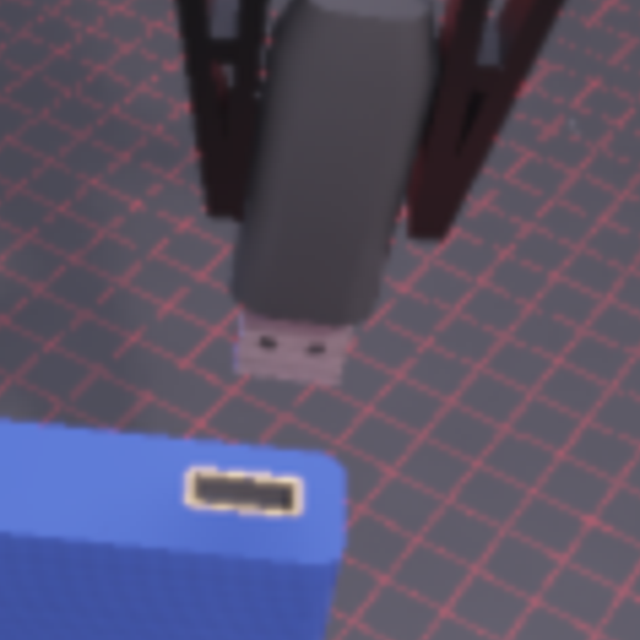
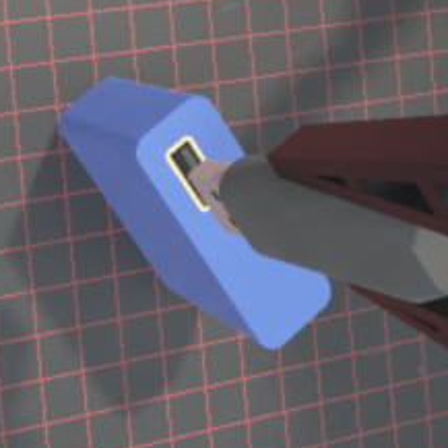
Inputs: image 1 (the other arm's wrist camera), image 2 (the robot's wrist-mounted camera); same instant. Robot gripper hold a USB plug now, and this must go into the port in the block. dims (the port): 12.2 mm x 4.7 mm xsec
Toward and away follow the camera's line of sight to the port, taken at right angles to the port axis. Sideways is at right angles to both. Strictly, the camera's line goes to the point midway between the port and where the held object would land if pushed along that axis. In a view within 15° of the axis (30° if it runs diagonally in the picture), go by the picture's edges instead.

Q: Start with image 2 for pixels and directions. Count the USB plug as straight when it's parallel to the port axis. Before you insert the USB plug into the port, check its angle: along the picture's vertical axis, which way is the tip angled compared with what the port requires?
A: Down
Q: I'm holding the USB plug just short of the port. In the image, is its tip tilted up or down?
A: Down
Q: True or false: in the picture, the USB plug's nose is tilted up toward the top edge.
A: False
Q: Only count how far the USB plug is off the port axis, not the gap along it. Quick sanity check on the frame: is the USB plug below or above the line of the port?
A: Below
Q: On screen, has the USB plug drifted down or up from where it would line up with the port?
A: Down
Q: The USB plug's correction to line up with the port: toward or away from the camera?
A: Away
